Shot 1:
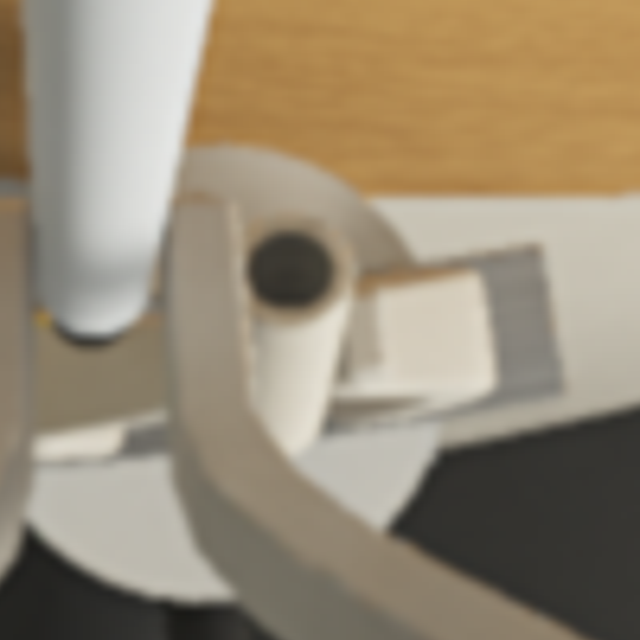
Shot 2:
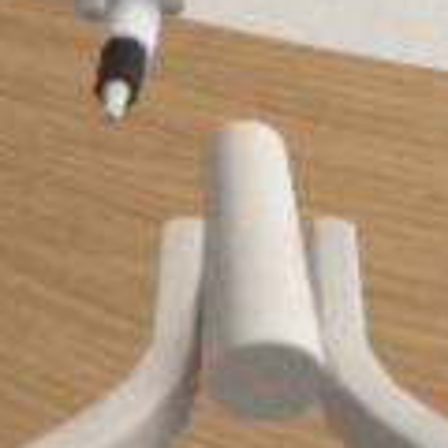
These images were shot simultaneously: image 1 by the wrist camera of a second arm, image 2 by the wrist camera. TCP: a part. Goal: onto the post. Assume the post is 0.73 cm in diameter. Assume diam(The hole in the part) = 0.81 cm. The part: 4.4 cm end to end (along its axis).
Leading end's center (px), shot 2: (242, 155)
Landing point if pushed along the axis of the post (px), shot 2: (243, 144)
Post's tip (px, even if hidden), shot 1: (89, 329)
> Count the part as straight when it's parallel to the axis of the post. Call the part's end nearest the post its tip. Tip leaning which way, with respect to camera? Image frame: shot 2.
Away from the camera.
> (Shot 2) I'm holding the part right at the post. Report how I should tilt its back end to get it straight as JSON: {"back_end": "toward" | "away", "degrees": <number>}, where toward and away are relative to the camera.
{"back_end": "away", "degrees": 8}
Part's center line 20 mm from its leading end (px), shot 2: (251, 240)
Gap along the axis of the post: 2.6 mm
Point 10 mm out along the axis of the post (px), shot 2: (99, 163)
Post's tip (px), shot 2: (109, 118)
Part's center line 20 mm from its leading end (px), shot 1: (279, 343)
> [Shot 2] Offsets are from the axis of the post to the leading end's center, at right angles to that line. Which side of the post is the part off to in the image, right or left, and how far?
Right, 18.6 mm
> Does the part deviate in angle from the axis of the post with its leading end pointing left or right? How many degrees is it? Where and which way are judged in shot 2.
2° left
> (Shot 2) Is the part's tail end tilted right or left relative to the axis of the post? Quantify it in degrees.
2° right
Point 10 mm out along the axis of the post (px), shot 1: (87, 352)
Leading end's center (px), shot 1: (289, 270)
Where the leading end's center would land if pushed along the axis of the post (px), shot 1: (293, 262)
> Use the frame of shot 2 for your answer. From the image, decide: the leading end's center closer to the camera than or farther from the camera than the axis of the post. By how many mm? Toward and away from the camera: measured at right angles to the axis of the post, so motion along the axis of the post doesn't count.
1.5 mm farther
